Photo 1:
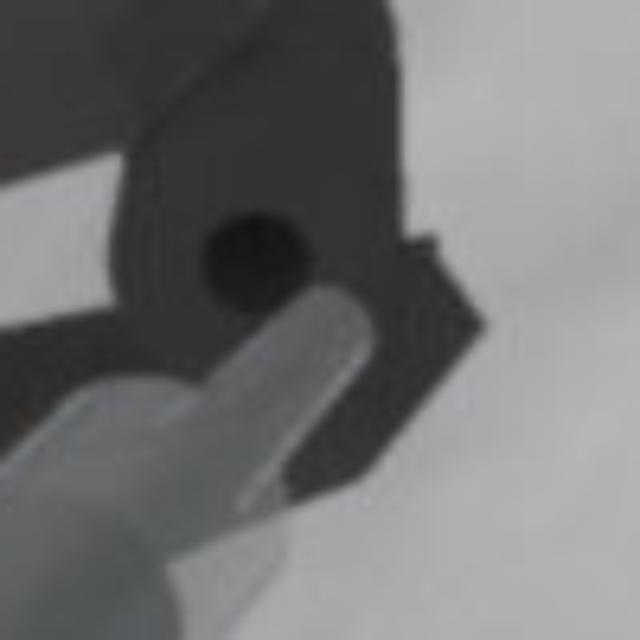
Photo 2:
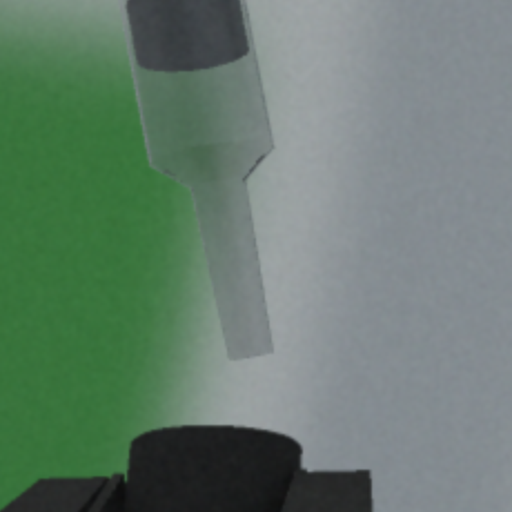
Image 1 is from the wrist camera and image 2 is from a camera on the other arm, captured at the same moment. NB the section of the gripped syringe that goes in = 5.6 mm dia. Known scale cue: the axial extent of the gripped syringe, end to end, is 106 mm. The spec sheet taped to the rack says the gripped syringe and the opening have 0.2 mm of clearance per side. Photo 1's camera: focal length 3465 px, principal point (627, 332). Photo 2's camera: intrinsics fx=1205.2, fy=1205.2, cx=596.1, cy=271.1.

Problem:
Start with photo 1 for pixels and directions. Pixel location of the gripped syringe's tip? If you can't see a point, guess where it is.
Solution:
(331, 328)
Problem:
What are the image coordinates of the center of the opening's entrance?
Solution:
(256, 264)
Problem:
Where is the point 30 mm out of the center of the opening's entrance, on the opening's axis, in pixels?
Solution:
(237, 511)
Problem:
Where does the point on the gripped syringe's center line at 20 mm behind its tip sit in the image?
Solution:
(173, 493)
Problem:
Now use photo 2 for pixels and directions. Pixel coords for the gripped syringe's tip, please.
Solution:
(251, 356)
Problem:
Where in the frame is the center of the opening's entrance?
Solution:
(218, 443)
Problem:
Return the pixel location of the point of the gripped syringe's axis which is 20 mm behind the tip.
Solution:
(215, 167)
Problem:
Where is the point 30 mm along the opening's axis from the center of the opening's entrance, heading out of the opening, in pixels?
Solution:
(238, 165)
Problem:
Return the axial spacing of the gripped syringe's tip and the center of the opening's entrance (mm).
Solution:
10
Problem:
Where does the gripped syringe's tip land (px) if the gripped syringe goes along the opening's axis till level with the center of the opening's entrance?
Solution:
(245, 451)
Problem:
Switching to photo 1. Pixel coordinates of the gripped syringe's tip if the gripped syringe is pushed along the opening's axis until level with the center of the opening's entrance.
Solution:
(333, 256)
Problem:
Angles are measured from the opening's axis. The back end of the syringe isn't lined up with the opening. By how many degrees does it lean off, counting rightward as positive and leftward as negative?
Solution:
-20°
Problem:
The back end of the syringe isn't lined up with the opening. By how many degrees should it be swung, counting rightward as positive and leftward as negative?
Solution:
+20°
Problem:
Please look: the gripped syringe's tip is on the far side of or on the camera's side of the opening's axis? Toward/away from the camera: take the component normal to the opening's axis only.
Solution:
camera's side
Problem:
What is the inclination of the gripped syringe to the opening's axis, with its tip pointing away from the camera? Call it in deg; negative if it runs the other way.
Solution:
-2
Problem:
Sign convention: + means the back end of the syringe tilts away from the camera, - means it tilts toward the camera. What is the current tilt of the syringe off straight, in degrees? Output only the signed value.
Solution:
+2
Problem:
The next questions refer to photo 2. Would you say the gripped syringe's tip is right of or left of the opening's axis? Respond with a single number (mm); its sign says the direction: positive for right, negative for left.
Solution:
3
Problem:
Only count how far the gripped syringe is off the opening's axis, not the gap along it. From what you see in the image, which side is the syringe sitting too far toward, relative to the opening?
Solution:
The right
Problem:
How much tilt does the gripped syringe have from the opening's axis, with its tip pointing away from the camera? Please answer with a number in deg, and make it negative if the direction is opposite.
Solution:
15
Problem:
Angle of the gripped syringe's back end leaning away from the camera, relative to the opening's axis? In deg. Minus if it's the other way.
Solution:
-15
